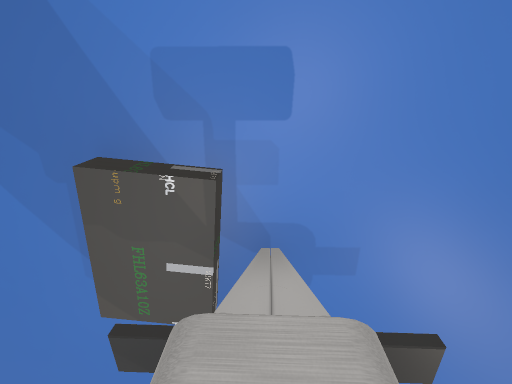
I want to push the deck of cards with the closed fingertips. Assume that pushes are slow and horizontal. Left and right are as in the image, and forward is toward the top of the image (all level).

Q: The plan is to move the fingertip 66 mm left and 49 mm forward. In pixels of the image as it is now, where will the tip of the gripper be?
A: (148, 177)

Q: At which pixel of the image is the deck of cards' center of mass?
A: (158, 247)

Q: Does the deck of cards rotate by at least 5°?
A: Yes

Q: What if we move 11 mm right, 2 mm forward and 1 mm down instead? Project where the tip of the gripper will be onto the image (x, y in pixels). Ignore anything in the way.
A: (289, 252)

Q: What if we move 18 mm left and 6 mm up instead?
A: (239, 261)

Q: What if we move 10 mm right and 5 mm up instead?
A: (286, 261)

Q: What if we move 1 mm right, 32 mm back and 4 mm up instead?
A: (270, 301)

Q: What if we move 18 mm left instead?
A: (240, 255)
